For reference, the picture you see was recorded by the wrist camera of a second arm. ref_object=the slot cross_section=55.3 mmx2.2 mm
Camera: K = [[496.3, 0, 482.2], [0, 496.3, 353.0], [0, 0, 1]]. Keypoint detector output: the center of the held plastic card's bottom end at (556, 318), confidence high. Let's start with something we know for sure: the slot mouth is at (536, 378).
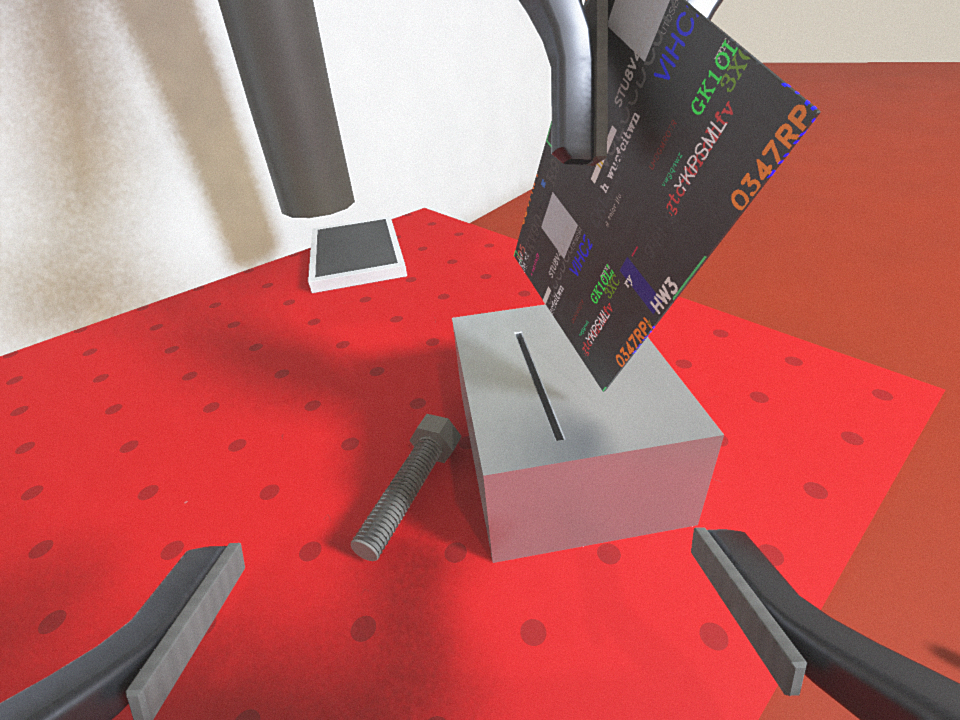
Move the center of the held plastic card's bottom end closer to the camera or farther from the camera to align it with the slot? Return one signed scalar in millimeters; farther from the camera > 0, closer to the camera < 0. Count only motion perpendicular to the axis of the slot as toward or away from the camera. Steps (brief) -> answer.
Tip at (556, 318), slot at (536, 378)
Gap along the axis ≈ 18.7 mm
Pushed straight in, it lands at (555, 367)
Its miss has a component of 11.2 px farther from the camera
Scale that way ≈ 1.9 px/mm
Offset = 11.2 / 1.9 = 5.9 mm
So: -5.9
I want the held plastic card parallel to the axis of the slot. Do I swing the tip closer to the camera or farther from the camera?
Closer
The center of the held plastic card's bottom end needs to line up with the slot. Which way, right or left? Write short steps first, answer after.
Tip at (556, 318), slot at (536, 378)
Gap along the axis ≈ 18.7 mm
Pushed straight in, it lands at (555, 367)
Its miss has a component of 19.1 px right
Scale that way ≈ 3.11 px/mm
Offset = 19.1 / 3.11 = 6.1 mm
So: Left
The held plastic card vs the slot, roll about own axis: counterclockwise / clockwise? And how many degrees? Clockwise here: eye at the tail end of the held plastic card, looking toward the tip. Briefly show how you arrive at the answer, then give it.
Across its tip, its midline runs from (516, 258) to (601, 387)
Matched to the slot, that would run from (539, 255) to (575, 393)
So it's rolled about 19° counterclockwise
So: 19° counterclockwise
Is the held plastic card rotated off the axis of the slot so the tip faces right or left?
Left
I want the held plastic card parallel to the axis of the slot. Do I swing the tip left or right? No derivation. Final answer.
Right
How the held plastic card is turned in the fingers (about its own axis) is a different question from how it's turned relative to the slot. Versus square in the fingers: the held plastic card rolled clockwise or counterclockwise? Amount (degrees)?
19° counterclockwise
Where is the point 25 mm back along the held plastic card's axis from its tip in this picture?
(580, 264)
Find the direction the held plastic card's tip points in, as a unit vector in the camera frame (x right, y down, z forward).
[-0.14, 0.51, 0.85]
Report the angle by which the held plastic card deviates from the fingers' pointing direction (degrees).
52
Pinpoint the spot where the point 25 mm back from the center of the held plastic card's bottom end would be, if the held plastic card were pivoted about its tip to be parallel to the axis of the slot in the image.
(557, 242)
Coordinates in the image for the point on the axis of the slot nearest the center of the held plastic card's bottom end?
(535, 329)
